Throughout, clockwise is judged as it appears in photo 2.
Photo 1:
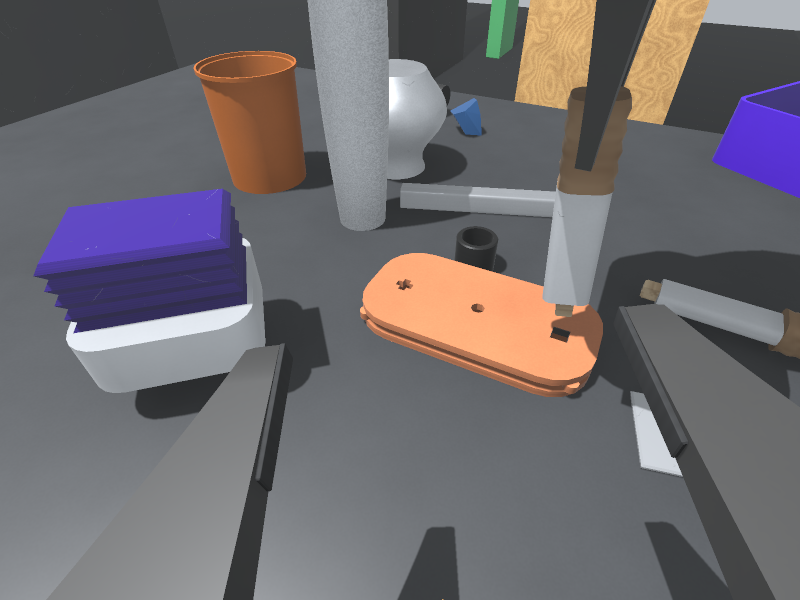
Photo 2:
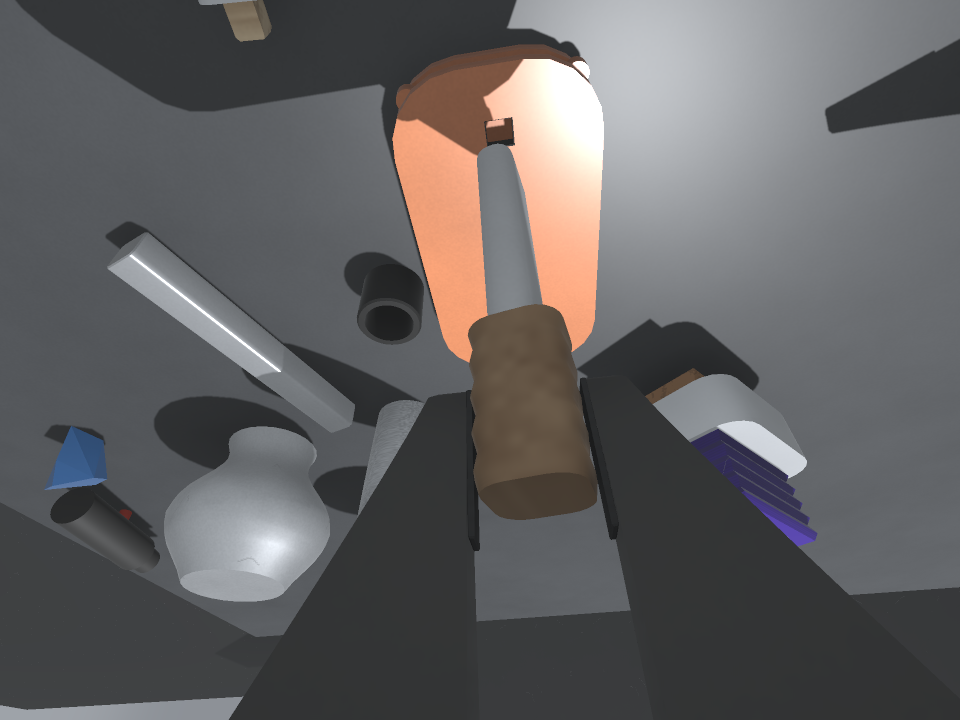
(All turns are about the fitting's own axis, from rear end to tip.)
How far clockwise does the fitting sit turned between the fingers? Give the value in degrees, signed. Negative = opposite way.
-12
